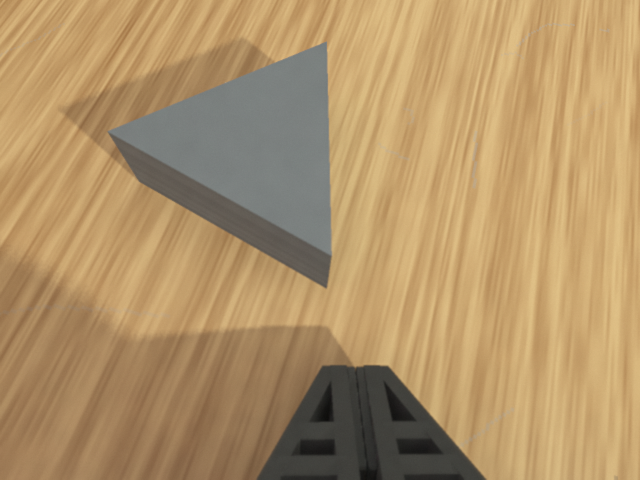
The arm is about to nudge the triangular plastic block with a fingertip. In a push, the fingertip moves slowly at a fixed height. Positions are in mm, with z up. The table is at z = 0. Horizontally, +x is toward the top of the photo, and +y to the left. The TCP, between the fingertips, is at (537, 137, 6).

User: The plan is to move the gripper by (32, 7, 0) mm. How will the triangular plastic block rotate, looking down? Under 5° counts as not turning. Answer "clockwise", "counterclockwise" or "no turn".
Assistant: counterclockwise

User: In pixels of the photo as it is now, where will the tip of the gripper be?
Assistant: (320, 240)

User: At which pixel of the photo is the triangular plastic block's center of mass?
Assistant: (260, 162)

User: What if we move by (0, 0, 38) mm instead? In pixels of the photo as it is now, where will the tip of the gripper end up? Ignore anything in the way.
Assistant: (382, 351)

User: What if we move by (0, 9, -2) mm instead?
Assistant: (311, 386)

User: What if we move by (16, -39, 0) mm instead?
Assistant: (526, 310)

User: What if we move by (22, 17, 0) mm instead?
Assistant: (276, 279)
